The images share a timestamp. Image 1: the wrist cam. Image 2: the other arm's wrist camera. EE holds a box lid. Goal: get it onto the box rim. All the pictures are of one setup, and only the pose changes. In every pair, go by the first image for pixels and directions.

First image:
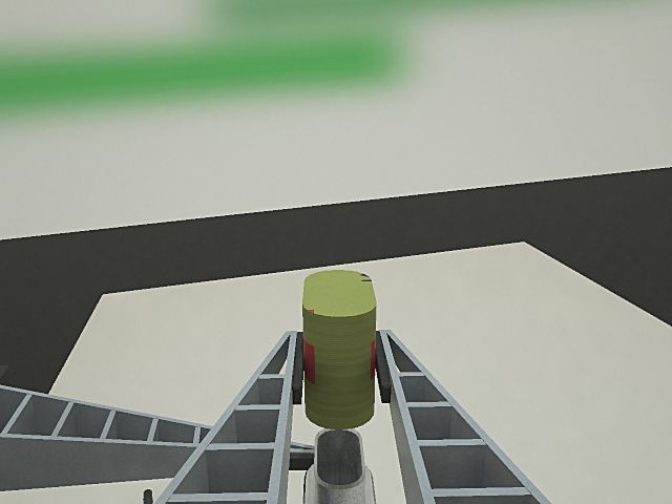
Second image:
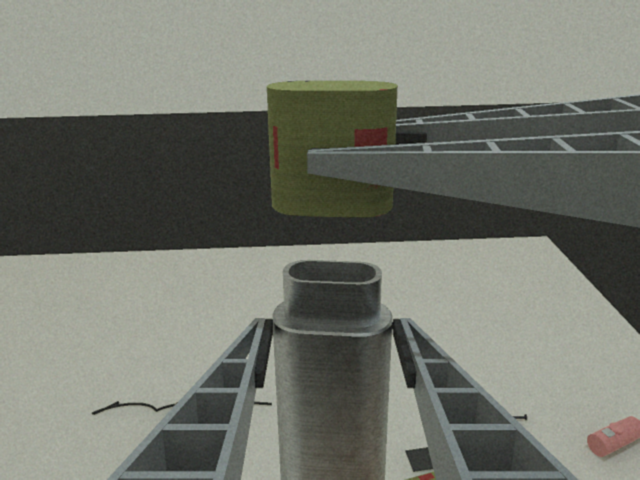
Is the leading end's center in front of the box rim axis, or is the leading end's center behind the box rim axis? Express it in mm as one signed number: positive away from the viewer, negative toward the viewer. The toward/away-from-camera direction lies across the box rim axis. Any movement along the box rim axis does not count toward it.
0.0
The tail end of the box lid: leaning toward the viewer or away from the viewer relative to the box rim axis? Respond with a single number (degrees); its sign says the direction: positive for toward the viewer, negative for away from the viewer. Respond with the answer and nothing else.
0.0
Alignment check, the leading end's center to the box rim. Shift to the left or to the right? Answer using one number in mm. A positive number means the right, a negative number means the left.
0.0
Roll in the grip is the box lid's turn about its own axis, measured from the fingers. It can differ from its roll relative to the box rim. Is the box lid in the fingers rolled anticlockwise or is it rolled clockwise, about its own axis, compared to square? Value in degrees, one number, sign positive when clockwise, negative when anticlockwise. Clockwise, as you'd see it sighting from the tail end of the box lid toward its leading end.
0.0
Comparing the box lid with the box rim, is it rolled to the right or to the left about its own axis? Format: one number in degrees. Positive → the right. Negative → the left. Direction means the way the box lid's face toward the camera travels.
0.0

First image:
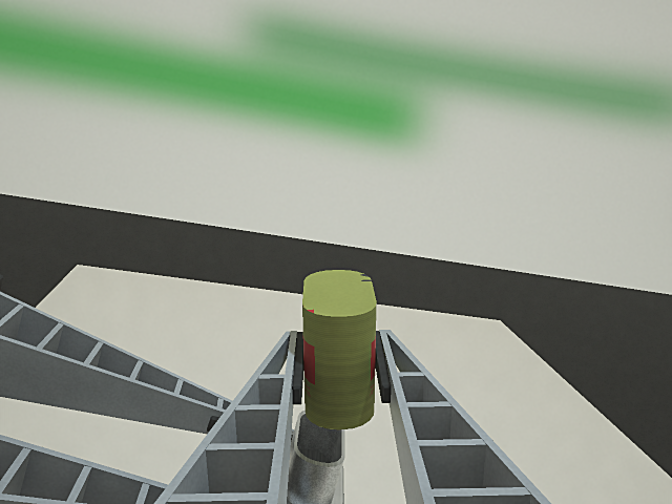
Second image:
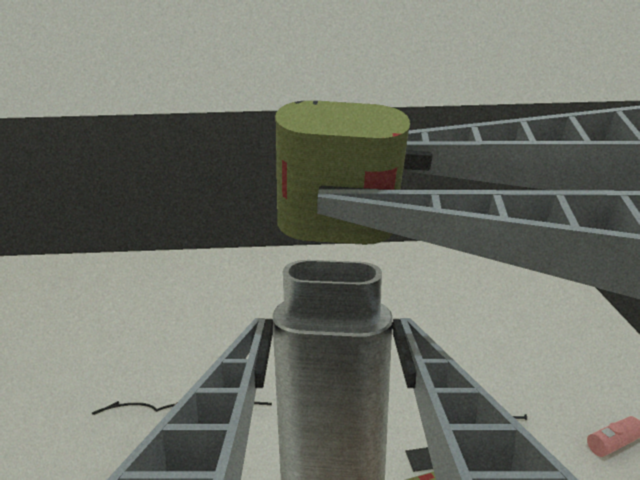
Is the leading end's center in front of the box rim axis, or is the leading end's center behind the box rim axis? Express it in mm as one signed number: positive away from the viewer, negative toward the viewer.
-0.6
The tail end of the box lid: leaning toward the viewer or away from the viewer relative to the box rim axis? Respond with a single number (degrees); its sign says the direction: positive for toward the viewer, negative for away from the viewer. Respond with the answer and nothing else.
6.0
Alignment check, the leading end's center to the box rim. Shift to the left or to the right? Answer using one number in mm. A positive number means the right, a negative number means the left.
-1.9
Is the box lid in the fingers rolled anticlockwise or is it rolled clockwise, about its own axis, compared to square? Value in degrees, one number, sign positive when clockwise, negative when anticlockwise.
0.0
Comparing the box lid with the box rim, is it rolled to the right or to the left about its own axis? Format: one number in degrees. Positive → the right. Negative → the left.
2.4
